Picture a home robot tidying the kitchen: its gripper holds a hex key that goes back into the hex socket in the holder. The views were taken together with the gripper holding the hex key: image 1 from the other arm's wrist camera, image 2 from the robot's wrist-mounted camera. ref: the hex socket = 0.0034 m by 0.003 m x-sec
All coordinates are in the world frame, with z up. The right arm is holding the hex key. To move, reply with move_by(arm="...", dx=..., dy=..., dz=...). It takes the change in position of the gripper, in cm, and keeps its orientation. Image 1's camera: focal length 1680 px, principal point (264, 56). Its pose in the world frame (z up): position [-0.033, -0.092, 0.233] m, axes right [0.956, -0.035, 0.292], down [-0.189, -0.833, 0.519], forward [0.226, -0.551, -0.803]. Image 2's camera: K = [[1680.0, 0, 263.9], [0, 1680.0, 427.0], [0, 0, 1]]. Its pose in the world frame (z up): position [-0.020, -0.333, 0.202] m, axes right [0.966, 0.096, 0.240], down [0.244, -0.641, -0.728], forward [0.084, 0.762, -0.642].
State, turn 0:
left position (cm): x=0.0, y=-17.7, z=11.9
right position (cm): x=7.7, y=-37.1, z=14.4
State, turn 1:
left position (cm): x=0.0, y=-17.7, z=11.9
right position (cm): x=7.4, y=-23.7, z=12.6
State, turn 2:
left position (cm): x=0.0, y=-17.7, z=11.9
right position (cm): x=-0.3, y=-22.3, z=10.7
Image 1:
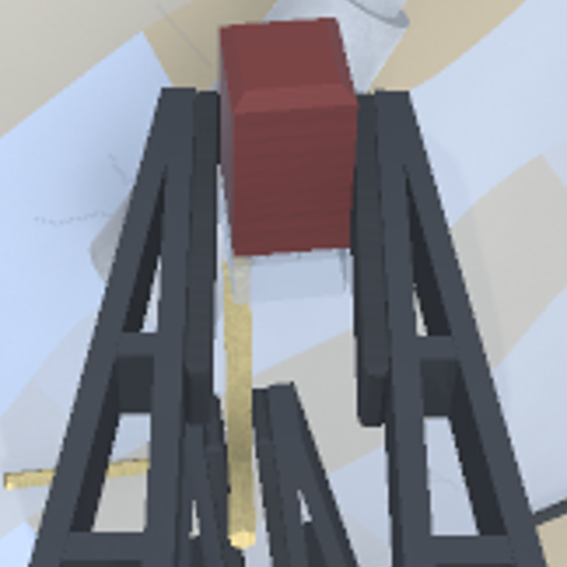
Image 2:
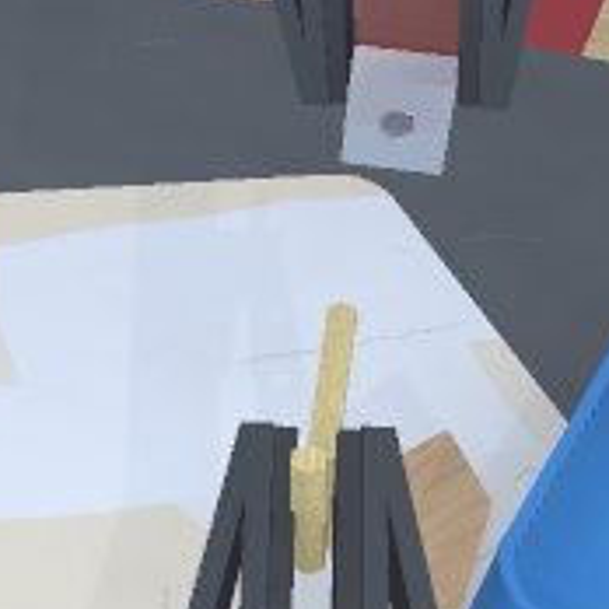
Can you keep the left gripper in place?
move_by(arm="left", dx=0.0, dy=0.0, dz=0.0)
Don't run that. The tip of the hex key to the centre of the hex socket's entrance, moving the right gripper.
move_by(arm="right", dx=0.1, dy=1.2, dz=1.4)
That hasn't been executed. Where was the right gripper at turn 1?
x=7.4, y=-23.7, z=12.6
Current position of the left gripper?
x=0.0, y=-17.7, z=11.9
